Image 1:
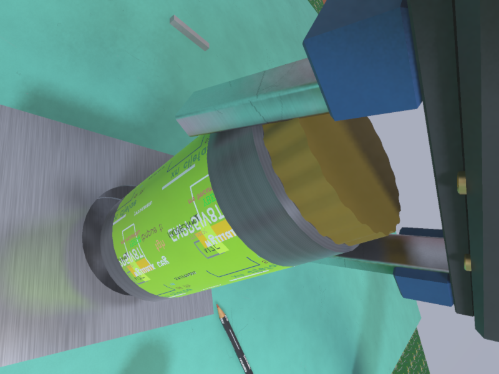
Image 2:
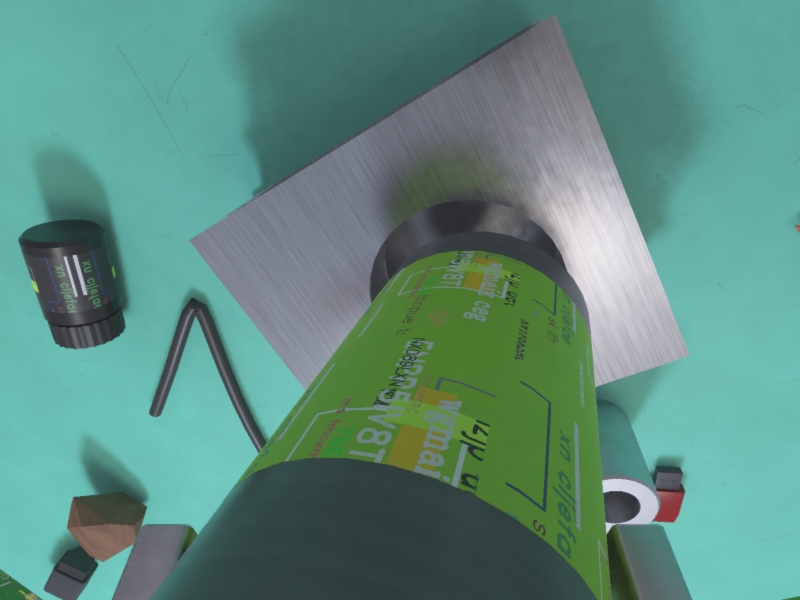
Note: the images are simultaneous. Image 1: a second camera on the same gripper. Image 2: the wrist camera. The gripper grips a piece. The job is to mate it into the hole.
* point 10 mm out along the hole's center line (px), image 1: (149, 234)
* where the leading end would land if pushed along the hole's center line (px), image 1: (144, 247)
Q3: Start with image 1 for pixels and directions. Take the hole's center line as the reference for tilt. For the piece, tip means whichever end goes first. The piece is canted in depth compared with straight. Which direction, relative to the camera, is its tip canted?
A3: Away from the camera
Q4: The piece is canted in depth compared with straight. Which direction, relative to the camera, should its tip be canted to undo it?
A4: Toward the camera
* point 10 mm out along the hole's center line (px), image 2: (465, 311)
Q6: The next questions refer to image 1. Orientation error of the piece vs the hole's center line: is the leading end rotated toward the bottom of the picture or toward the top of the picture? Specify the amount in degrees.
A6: down, 6°
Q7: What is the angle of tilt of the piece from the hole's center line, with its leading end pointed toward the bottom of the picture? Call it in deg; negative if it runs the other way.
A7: 6
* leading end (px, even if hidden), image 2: (481, 326)
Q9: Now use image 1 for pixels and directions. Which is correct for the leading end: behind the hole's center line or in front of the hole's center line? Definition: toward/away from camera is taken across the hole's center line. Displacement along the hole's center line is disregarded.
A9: behind
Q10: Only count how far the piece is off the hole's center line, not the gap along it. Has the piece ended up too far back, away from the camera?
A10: Yes
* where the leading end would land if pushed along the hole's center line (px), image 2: (481, 307)
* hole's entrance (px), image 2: (466, 296)
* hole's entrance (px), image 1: (139, 237)
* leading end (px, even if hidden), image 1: (156, 243)
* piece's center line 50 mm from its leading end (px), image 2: (448, 432)
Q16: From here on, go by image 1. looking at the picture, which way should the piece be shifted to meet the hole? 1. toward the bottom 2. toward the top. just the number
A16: 2
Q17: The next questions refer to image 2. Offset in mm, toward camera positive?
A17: -3.8 mm
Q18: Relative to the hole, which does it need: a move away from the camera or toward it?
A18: toward
